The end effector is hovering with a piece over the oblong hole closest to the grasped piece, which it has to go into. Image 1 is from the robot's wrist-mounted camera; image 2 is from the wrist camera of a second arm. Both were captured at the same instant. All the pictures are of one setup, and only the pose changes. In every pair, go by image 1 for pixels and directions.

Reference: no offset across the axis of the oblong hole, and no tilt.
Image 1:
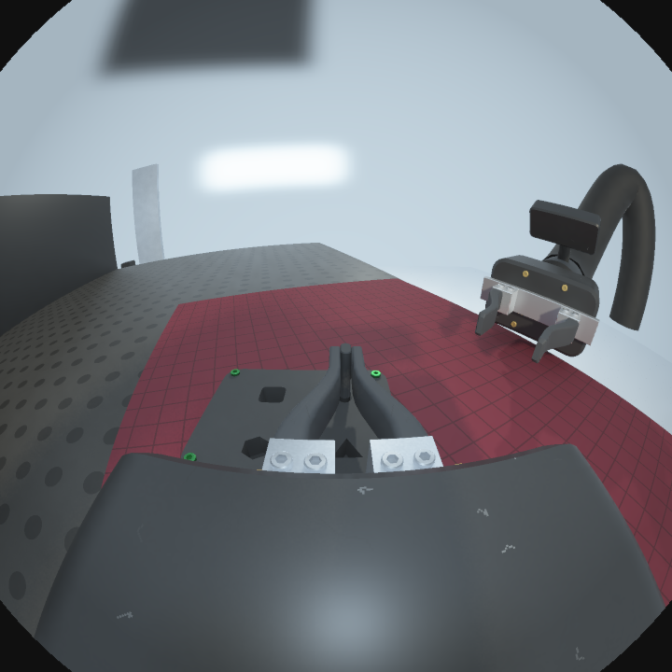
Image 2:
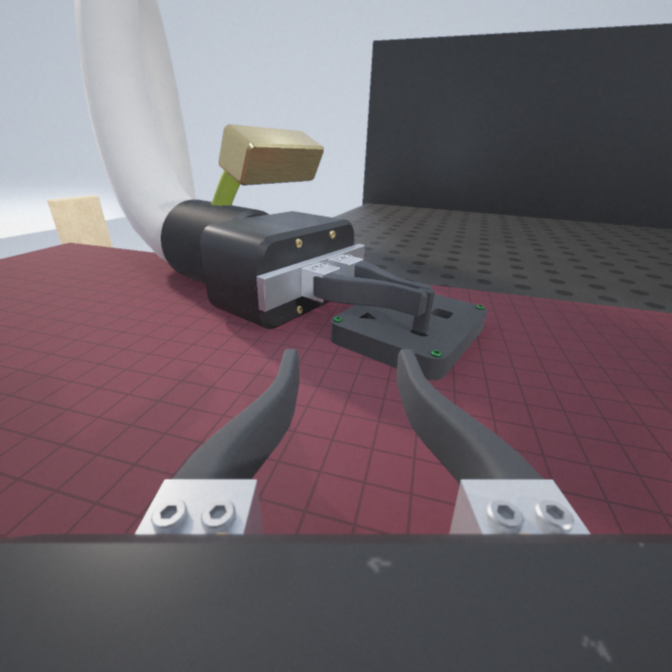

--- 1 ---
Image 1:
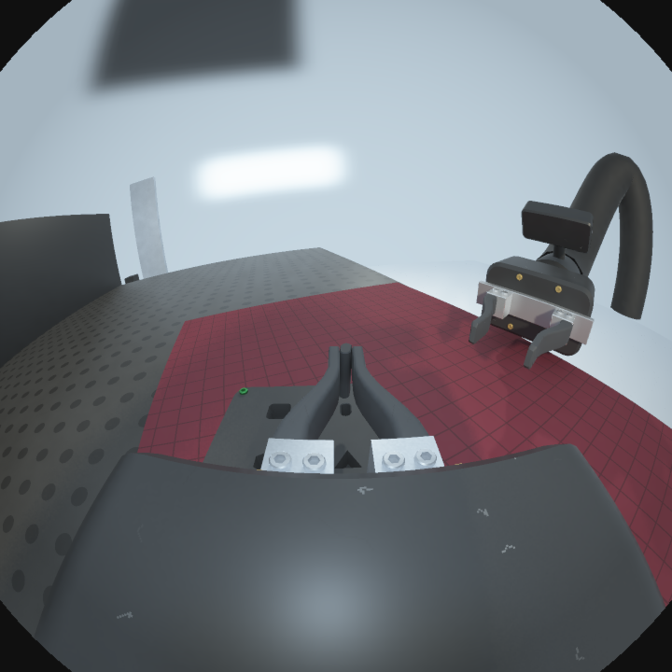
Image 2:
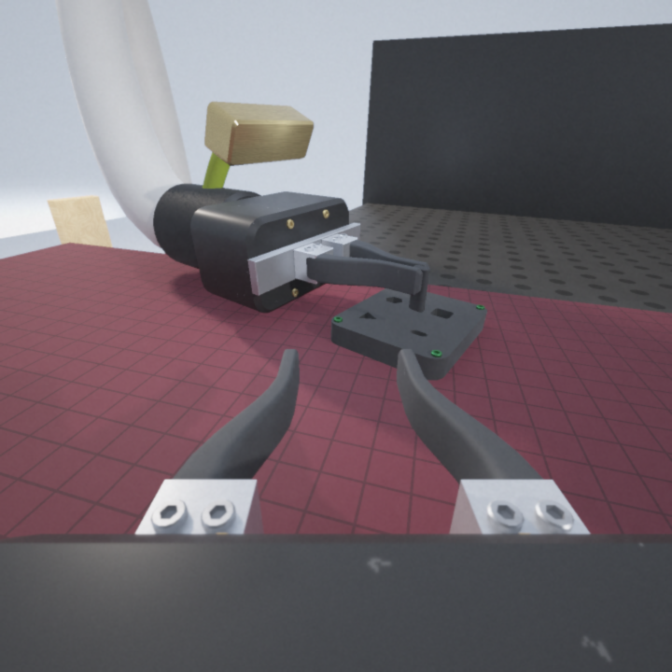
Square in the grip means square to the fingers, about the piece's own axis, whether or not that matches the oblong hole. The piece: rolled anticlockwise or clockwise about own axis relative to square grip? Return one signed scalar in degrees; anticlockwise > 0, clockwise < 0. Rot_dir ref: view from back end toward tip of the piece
-9
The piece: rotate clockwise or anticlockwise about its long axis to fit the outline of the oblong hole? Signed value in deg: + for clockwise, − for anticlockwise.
-9
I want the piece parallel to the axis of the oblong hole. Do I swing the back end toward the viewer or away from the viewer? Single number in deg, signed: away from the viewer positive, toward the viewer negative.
0
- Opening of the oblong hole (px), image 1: (345, 409)

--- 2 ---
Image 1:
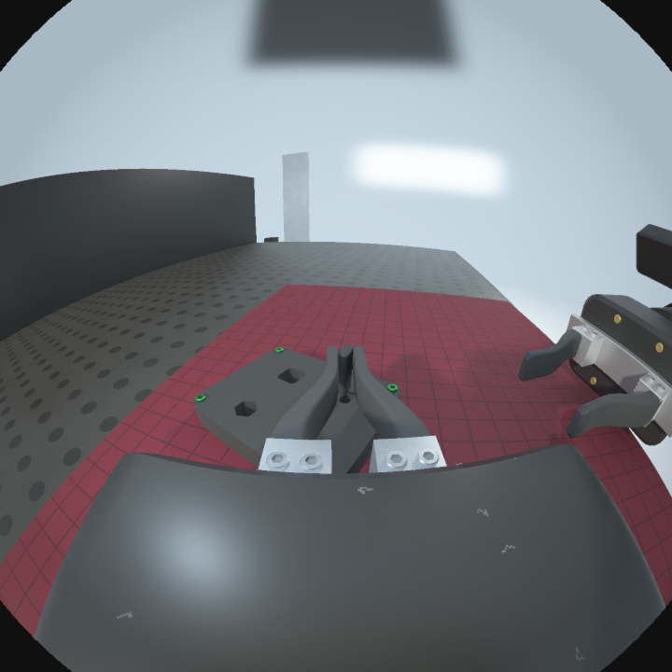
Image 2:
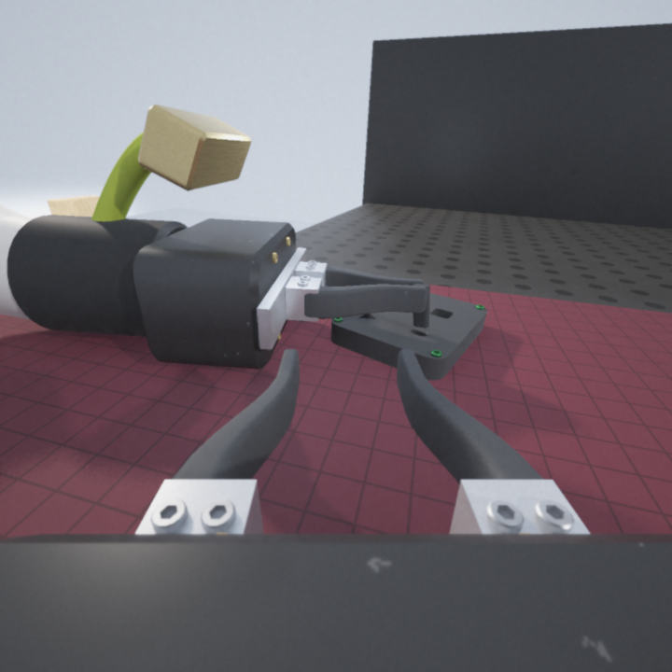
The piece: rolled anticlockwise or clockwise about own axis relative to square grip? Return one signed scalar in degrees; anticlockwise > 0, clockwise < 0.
-25
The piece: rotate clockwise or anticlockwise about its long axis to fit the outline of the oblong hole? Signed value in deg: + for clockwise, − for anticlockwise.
7
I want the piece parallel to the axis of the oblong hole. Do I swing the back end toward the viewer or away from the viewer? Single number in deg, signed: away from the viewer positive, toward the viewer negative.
8
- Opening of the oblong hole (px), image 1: (346, 396)
